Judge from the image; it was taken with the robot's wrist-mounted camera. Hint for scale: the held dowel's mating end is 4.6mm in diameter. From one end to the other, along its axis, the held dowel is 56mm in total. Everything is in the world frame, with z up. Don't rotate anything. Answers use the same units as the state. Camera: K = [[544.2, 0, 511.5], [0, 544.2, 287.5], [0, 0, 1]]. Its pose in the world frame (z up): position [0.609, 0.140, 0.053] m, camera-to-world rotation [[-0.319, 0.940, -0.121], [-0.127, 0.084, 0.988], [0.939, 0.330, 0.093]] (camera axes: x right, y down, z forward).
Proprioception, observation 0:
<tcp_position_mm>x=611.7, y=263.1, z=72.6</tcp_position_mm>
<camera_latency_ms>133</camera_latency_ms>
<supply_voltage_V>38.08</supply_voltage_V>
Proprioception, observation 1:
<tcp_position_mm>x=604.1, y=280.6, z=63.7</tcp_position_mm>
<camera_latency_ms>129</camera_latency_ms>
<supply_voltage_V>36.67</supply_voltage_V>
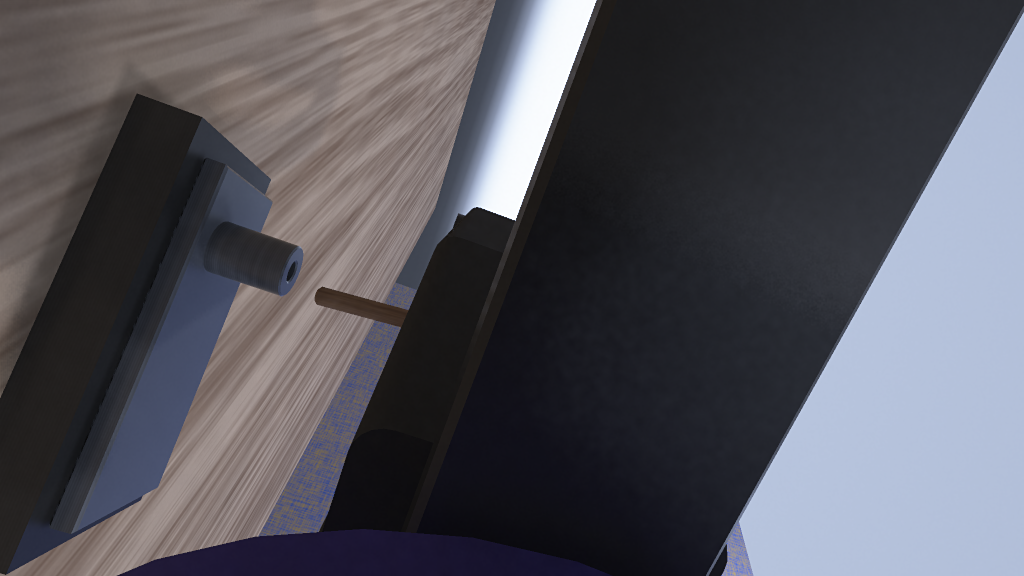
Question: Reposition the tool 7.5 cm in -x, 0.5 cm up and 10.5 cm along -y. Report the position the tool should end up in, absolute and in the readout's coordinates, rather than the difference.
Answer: x=529.1, y=175.6, z=68.7
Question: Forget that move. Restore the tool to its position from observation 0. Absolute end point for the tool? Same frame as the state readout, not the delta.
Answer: x=611.7, y=263.1, z=72.6
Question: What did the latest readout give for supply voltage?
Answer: 36.67 V
